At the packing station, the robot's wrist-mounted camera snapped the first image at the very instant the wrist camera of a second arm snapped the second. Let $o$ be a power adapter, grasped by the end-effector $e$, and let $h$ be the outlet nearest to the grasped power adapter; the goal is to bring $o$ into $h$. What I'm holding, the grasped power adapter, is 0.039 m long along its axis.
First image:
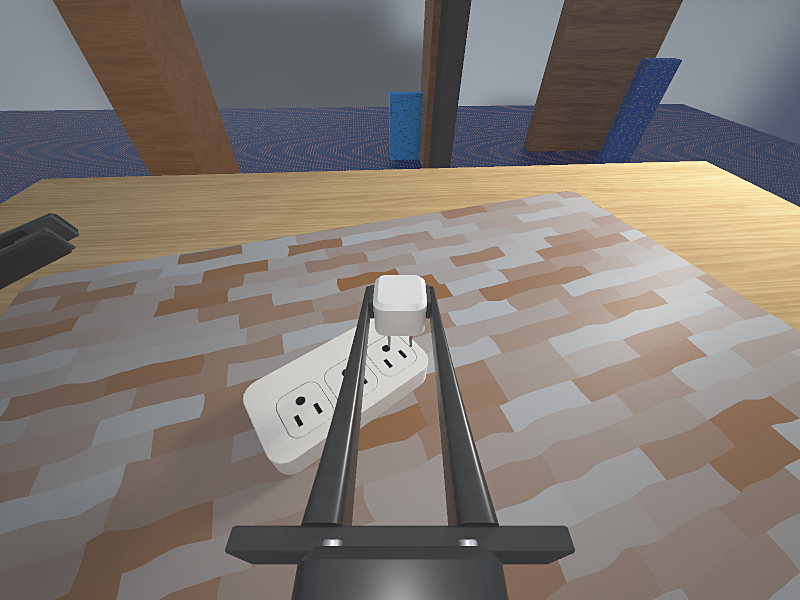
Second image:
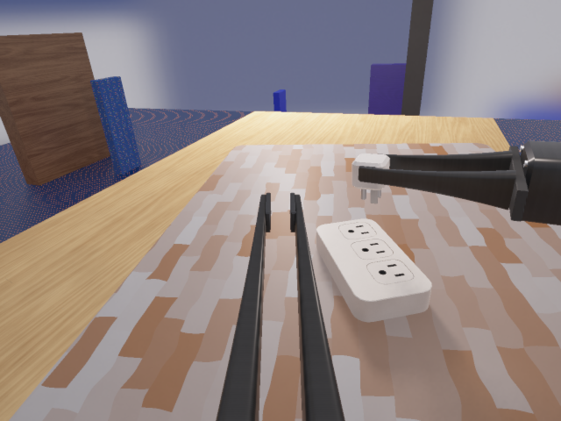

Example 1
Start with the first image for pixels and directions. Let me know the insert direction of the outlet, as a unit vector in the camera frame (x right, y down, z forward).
[-0.01, 0.71, 0.71]
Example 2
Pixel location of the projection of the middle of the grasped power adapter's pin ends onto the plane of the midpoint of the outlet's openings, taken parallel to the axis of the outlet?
(399, 364)
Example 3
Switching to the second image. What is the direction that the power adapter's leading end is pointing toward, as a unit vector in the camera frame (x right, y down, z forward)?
[0.09, 0.89, 0.45]
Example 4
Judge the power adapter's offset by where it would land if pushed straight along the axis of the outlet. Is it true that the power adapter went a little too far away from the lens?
Yes
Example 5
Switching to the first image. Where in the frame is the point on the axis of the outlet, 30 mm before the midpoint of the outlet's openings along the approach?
(390, 326)
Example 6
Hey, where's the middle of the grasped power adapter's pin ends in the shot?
(400, 336)
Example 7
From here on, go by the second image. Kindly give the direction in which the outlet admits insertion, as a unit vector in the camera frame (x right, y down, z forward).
[0.05, 0.89, 0.45]
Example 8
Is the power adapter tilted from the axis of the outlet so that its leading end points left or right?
right
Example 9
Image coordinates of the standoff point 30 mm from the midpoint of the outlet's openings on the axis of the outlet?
(358, 201)
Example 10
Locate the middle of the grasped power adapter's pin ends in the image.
(369, 199)
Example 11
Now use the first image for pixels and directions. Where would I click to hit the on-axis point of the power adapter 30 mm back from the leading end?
(400, 301)
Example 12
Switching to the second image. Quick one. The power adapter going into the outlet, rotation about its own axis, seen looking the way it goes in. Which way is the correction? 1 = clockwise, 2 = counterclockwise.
2
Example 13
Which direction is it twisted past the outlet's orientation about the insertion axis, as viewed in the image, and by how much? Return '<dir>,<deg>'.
clockwise,38
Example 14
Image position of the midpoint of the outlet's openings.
(357, 230)
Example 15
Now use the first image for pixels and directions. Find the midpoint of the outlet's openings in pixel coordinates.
(391, 353)
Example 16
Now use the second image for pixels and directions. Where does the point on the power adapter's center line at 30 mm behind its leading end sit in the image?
(370, 168)
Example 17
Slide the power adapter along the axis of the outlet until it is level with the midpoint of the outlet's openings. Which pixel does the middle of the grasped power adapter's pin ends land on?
(367, 229)
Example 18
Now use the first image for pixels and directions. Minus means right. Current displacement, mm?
-6 mm
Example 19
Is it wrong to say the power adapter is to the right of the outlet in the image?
No
